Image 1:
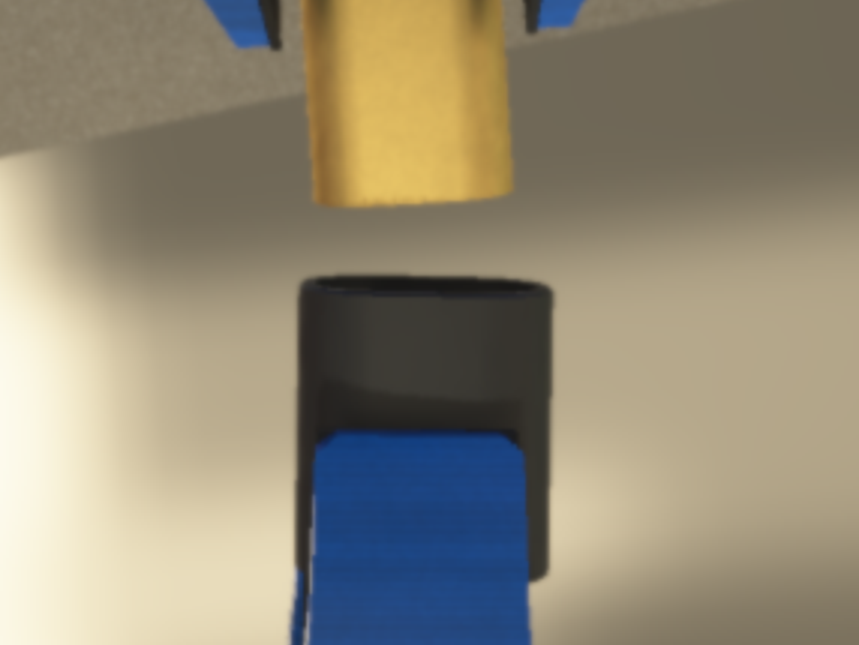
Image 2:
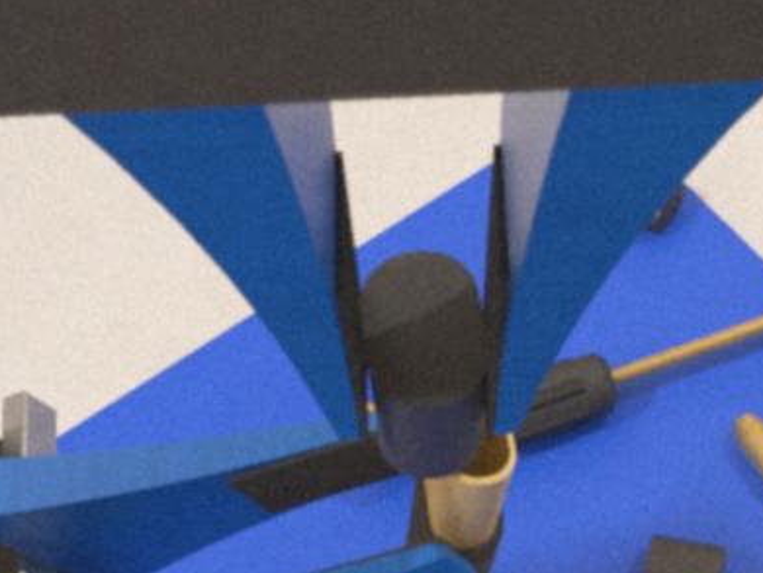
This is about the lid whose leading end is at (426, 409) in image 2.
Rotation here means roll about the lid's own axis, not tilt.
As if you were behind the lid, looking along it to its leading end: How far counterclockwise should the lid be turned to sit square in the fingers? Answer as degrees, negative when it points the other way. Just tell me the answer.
-6

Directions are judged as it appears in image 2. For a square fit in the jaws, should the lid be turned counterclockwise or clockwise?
clockwise
